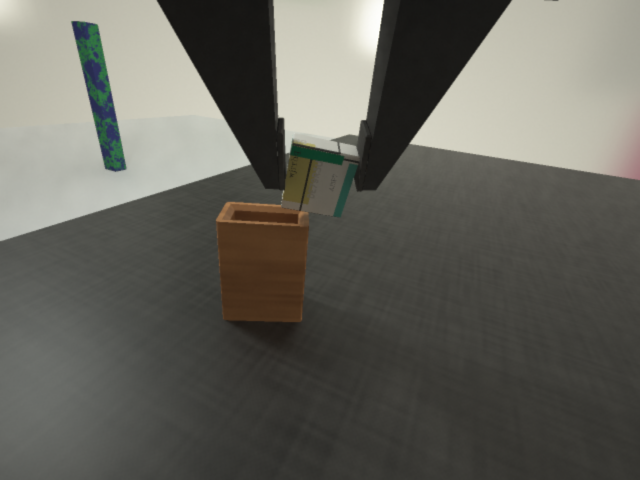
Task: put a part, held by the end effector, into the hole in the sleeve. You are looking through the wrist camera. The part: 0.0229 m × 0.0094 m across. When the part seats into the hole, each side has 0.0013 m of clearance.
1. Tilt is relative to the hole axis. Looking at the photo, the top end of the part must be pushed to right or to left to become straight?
left

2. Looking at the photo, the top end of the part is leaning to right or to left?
right

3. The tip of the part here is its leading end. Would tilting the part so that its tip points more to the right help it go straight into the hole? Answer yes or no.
yes

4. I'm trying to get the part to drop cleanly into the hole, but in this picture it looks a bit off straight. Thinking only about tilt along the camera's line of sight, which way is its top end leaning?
Toward the camera

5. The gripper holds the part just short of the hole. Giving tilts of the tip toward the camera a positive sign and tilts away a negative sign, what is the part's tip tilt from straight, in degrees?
-13°

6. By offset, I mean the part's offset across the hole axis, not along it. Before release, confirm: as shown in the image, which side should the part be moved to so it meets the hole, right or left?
Left
